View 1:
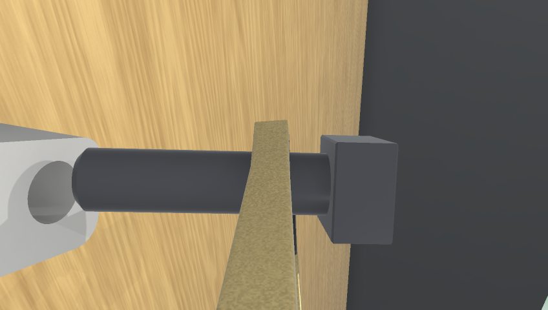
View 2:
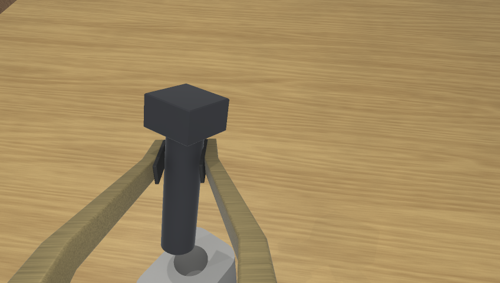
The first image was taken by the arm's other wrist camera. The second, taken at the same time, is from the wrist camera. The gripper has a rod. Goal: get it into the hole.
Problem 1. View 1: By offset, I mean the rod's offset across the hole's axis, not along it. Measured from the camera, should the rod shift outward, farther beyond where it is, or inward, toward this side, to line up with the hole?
Outward

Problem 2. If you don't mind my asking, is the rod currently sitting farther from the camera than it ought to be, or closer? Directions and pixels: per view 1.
closer

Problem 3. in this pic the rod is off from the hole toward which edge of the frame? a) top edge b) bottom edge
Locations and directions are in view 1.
a

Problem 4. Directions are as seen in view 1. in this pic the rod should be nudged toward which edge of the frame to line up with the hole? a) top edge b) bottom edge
b

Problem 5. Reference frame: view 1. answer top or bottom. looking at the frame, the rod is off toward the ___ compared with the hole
top

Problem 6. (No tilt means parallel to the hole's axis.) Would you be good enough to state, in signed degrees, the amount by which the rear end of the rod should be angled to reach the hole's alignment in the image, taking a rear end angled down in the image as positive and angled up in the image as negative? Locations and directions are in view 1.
+11°

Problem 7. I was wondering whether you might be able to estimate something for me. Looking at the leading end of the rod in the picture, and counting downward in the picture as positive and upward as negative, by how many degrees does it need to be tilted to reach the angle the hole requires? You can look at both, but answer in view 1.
-11°

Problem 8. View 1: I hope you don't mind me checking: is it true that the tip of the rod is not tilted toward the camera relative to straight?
No

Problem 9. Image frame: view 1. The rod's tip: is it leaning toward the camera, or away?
toward
